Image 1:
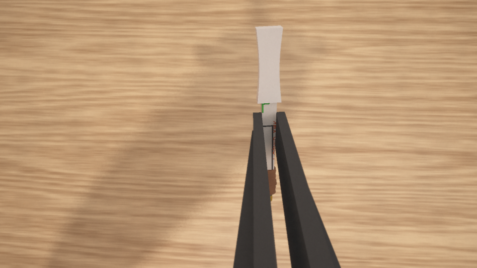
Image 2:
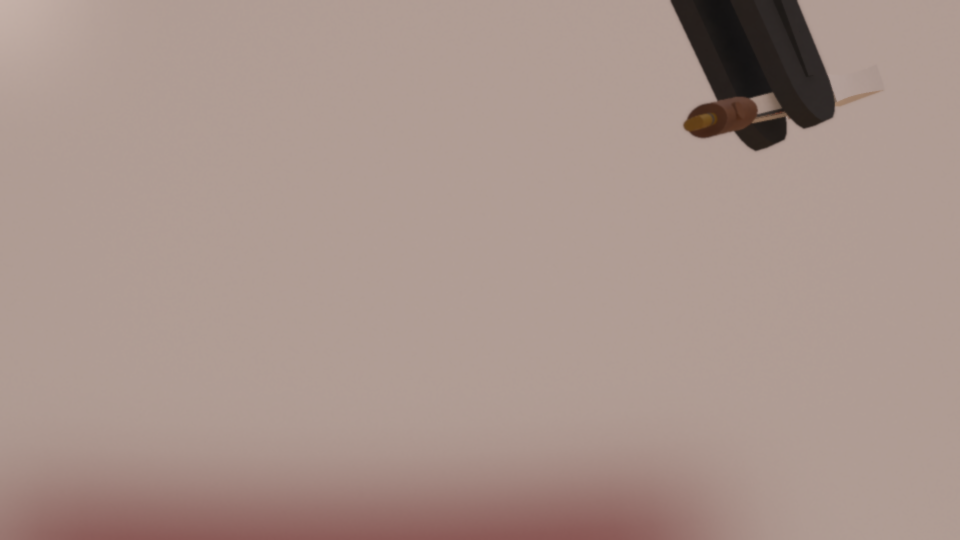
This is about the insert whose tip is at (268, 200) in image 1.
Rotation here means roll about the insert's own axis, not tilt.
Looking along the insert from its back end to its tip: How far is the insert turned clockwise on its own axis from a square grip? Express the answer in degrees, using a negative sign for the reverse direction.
-4.5
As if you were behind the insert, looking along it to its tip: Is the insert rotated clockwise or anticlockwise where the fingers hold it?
anticlockwise
